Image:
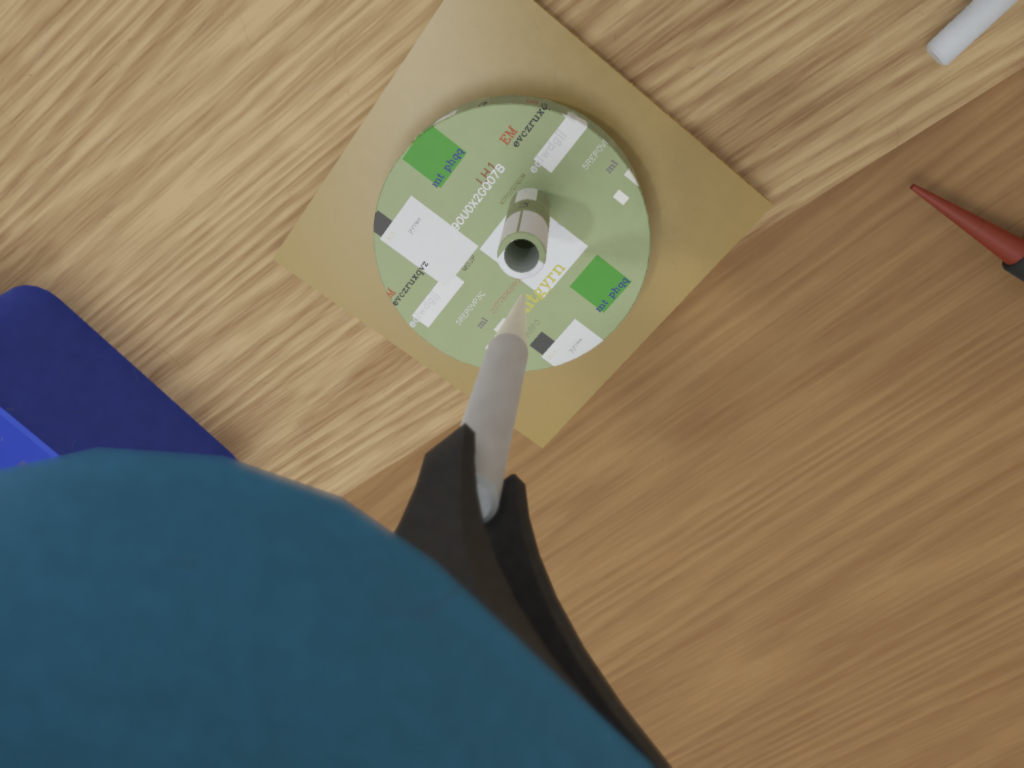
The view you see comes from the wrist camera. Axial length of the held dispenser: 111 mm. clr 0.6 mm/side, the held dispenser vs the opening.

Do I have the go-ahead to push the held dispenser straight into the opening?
No. Tilt the held dispenser's back end 5.9° further from the camera, pivoting on its tip. Shift the held dispenser 2.1 mm to the left and 8.3 mm nearer to the camera. Then push it straight in.
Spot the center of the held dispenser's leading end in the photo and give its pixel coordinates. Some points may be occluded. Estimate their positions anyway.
(522, 297)
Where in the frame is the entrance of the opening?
(521, 256)
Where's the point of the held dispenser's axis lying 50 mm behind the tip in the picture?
(505, 359)
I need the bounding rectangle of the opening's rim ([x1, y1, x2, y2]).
[503, 238, 539, 272]
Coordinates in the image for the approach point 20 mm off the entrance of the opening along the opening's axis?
(516, 281)
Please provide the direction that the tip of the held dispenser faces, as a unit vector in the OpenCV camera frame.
[0.08, -0.36, 0.93]
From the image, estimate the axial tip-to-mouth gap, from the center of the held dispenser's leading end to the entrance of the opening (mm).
8.6 mm
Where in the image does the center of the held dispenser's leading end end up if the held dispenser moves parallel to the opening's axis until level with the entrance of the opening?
(524, 285)
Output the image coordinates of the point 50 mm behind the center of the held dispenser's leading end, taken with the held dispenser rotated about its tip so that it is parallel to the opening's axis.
(509, 382)
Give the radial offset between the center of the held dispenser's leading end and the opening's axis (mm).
8.5 mm
